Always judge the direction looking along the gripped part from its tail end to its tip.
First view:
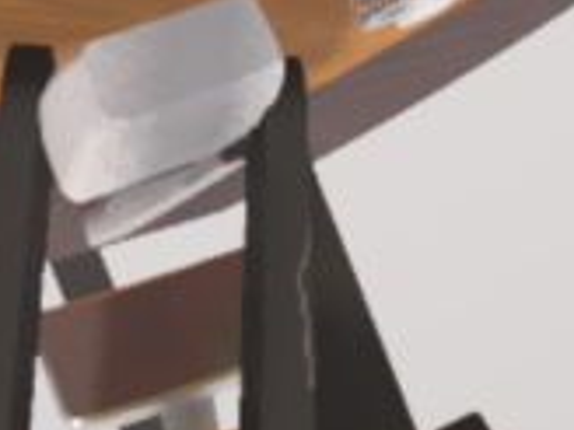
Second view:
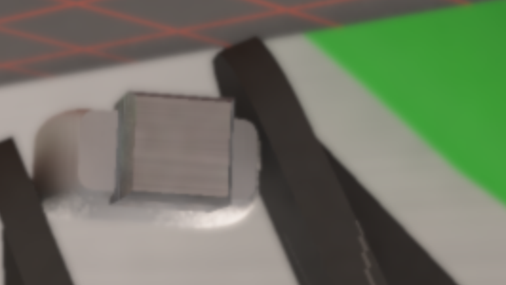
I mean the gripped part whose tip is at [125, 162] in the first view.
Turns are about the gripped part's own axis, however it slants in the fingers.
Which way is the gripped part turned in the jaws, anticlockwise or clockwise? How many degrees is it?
Anticlockwise, 26 degrees
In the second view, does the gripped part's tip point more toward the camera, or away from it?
Toward
